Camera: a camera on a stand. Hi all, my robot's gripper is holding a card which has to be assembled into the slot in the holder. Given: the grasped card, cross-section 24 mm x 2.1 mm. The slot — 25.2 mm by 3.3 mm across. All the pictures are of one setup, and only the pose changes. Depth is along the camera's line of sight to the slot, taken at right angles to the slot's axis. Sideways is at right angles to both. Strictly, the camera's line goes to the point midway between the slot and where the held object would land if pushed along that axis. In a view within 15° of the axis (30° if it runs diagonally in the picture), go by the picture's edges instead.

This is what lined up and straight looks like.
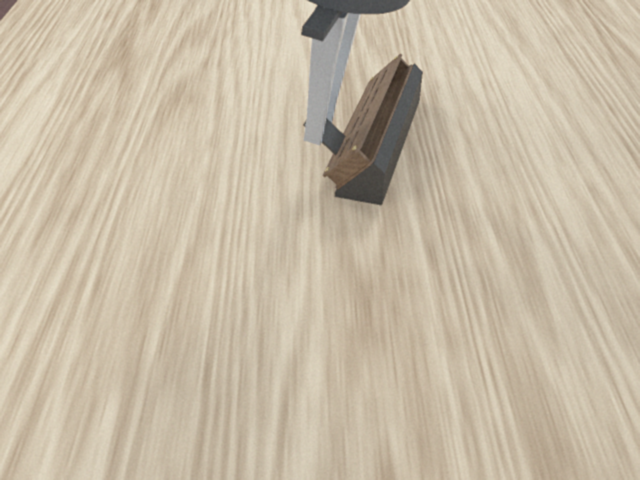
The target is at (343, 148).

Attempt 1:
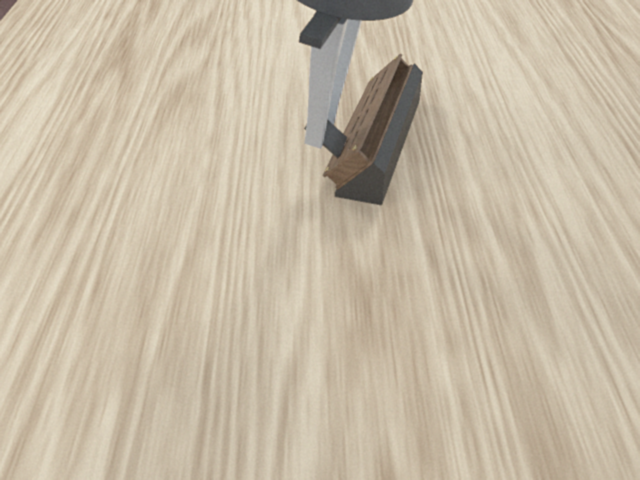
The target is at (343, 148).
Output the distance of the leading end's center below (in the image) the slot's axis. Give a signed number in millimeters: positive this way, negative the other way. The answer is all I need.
0.2
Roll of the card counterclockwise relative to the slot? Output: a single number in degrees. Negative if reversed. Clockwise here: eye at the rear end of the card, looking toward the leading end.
-2.1
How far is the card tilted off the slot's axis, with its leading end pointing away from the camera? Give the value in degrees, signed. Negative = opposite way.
1.7
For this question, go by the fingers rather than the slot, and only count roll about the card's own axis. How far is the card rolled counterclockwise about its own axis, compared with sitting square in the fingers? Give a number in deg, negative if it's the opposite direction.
0.0
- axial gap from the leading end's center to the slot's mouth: 1.4 mm

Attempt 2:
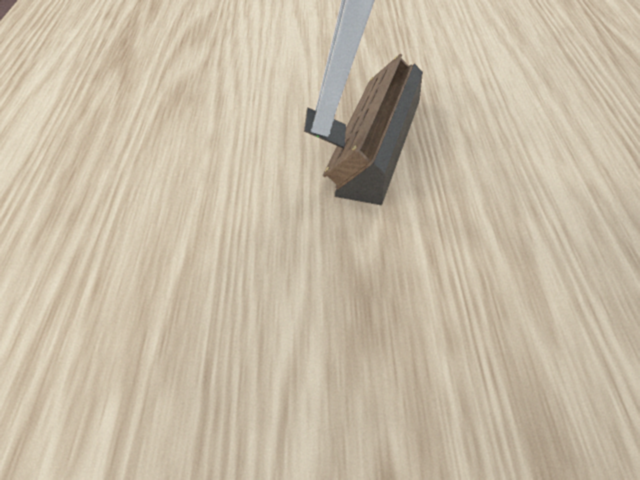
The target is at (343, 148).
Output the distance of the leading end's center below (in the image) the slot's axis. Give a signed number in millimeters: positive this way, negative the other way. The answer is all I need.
-6.9
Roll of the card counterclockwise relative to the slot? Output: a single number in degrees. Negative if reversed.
-1.0
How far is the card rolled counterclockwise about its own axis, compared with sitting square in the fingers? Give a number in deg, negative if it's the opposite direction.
-32.2
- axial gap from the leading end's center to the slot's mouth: 4.4 mm
